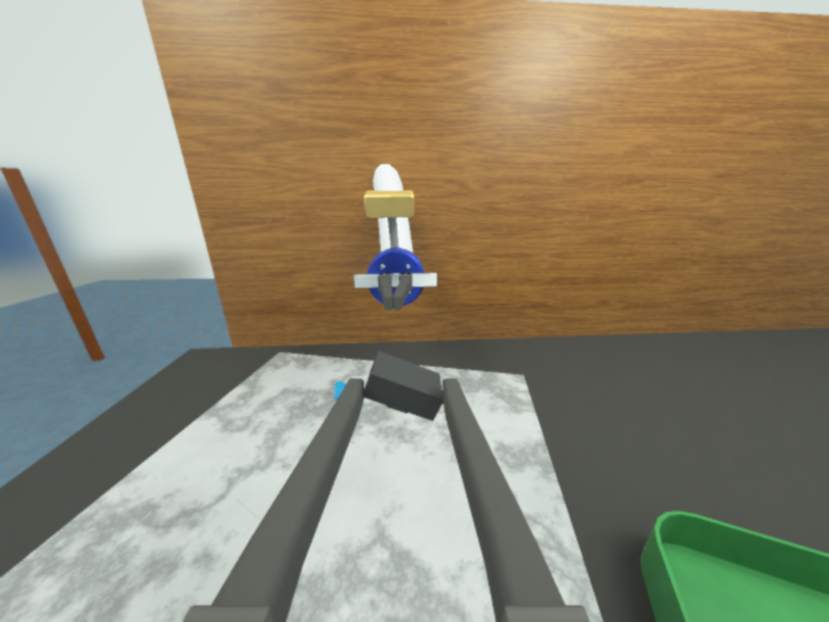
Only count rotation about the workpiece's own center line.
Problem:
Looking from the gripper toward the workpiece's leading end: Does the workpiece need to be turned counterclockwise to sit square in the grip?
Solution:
Yes
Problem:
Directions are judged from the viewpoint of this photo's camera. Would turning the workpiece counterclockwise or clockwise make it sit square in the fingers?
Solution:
Counterclockwise
